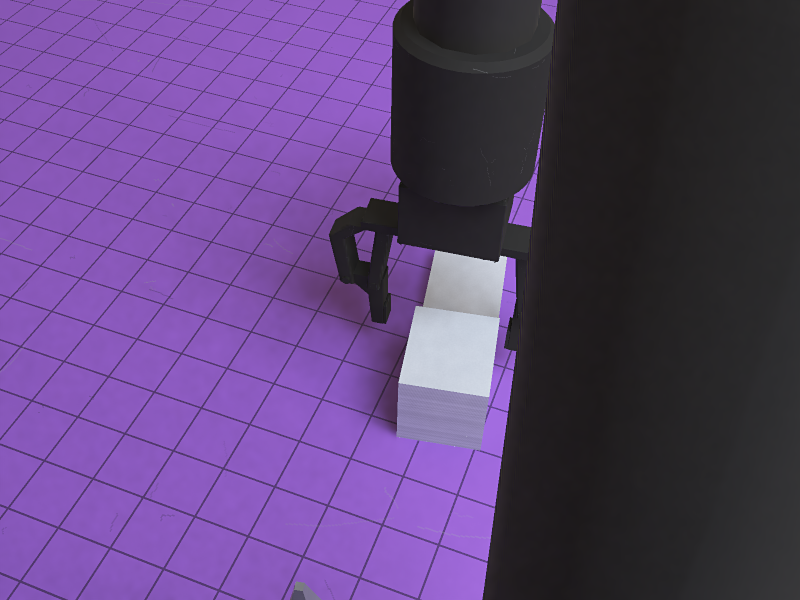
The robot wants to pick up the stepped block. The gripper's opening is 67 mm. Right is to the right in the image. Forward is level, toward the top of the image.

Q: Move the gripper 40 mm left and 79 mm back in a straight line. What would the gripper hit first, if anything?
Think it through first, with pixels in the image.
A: Path of the gripper's tip: (446, 329) to (371, 449)
Height above the table: 24 mm to 24 mm
After 18 mm, a finger hits the stepped block at (491, 370).
Answer: The stepped block
